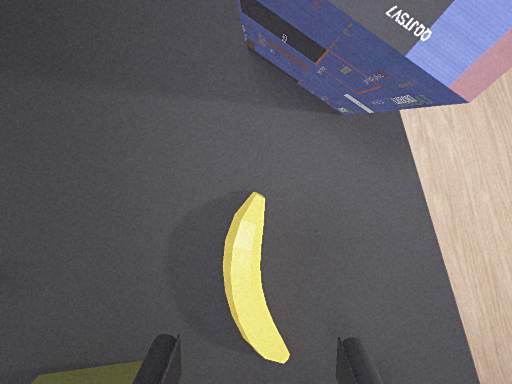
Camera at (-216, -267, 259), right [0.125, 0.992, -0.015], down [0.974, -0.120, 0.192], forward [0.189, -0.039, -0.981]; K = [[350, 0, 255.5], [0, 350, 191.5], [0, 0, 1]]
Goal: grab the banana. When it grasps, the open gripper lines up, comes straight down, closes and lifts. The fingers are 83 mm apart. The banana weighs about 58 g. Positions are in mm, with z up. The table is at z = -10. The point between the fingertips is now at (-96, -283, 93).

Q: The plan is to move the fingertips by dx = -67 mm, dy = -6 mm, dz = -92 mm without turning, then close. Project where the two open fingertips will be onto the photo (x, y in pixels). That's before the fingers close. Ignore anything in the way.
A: (185, 197) and (295, 199)

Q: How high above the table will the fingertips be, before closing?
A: 11 mm

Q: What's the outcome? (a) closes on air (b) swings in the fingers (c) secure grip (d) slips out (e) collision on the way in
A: d

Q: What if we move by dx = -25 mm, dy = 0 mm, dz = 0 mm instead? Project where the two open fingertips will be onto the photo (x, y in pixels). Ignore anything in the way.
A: (173, 311) and (332, 314)

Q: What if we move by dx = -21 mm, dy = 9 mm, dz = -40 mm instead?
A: (203, 282) and (335, 284)
